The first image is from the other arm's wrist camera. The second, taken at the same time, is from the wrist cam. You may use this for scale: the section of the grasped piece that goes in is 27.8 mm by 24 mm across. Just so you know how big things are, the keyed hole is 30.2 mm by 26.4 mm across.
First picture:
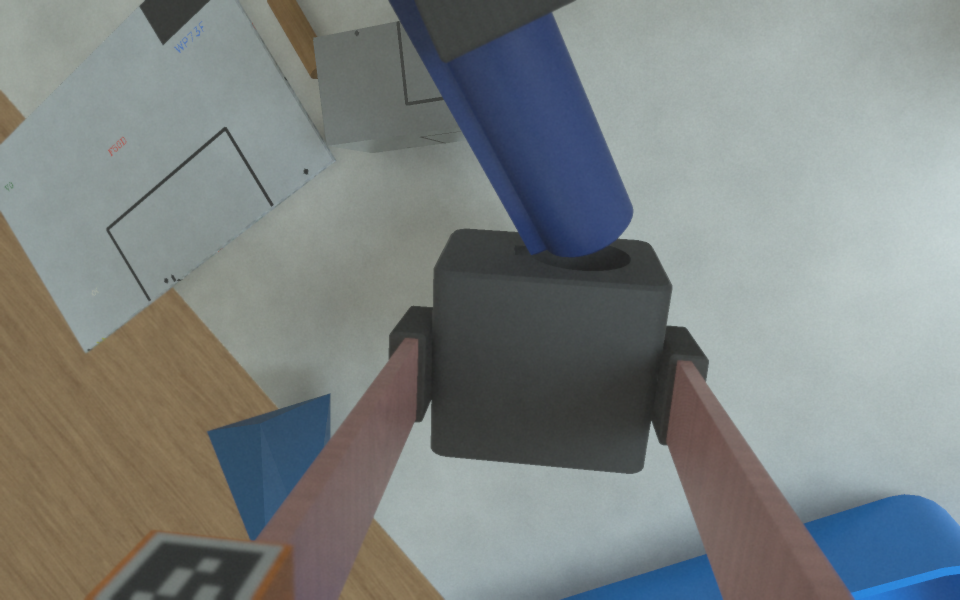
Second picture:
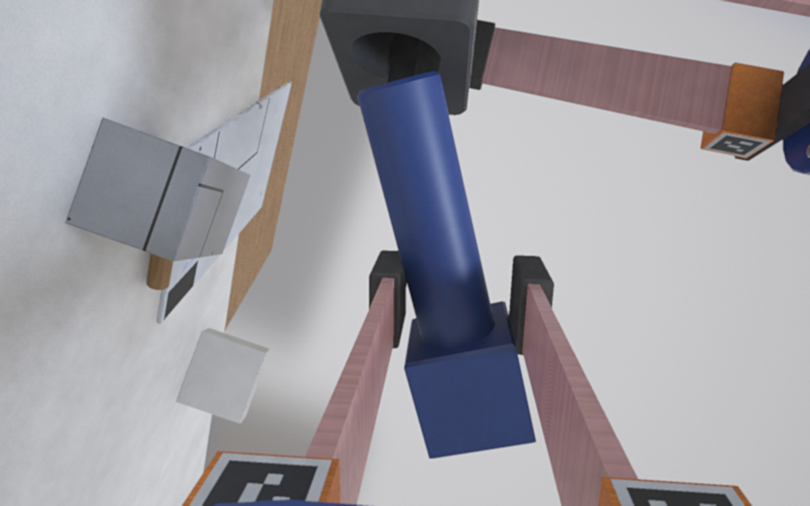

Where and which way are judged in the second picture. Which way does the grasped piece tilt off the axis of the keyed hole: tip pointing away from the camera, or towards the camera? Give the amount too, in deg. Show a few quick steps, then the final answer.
If it were straight, the grasped piece would be seen about 63° from end-on
It's seen about 89° from end-on
Its rear end leans 89 - 63 = 26° away from the camera, so its tip points towards the camera
Answer: 26° towards
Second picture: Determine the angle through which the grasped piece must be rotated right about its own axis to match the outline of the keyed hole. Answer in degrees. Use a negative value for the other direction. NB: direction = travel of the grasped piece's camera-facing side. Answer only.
+2
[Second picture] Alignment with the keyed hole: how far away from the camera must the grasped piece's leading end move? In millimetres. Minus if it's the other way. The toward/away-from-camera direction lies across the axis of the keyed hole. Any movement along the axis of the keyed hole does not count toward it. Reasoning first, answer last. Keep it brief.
The second picture: tip at (397, 80), keyed hole at (395, 58)
The first picture: tip at (588, 228), keyed hole at (579, 254)
Let g be the gap along the axis, d the offset away from the second picture's camera, and s the offset to the right in the second picture
s ≈ 1.3 mm
In the second picture it looks 5.8 mm out along the axis: 0.88 g + 0.48 d = 5.8
In the first picture it looks 1.7 mm across the axis (right is positive): -1.0 d - 0.08 s = 1.7
Solving: g = 7.6 mm, d = -1.8 mm
Answer: +1.8
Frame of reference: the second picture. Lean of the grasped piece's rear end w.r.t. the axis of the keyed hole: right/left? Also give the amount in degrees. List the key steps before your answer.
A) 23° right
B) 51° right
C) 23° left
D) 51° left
Tip at (397, 80)
50 mm back along its center line: (437, 247)
If it were straight, that would be at (373, 255)
The difference has a component of 67.4 px right
At about 3.5 px/mm, that's 67.4 / 3.5 = 19.3 mm
Its rear end leans asin(19.3 / 50) = 23° that way, so its tip points left
Answer: A
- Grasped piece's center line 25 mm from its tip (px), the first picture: (550, 147)
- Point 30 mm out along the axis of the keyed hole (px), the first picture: (591, 136)
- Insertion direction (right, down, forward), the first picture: [-0.04, 0.93, 0.37]
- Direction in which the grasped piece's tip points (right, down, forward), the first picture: [0.45, 0.69, 0.57]
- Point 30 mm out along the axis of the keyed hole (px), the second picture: (381, 158)
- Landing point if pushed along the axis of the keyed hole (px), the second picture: (400, 56)
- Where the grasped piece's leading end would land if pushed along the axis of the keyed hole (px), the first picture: (585, 256)
